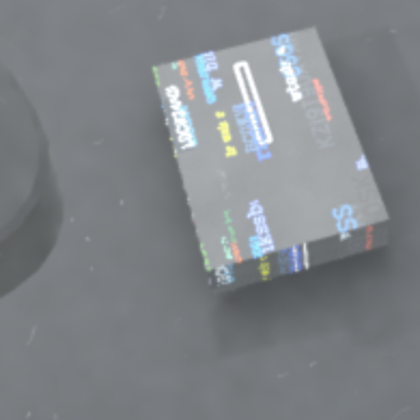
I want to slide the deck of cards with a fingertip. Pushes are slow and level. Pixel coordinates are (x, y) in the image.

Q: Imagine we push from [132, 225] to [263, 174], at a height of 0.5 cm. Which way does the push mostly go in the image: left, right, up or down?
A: right

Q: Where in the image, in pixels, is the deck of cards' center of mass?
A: [266, 153]

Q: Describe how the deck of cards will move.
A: It slides, and turns counterclockwise by about 25° (seen from above).
